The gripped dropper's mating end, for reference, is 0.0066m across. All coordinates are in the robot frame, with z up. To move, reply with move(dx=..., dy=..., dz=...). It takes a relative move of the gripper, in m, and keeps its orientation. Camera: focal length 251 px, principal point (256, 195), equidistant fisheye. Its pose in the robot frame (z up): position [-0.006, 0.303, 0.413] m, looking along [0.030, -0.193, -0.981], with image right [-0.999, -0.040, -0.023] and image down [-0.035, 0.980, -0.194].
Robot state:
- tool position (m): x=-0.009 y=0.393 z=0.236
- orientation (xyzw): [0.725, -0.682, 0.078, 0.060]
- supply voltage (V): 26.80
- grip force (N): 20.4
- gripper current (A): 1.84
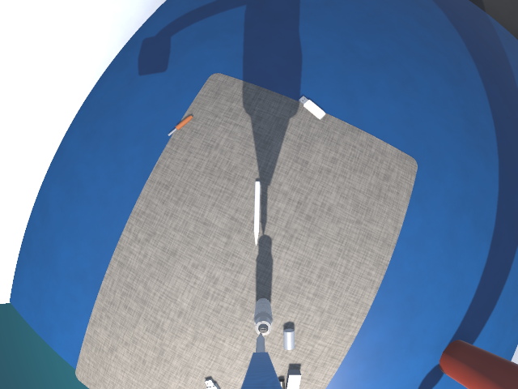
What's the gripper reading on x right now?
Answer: -0.009
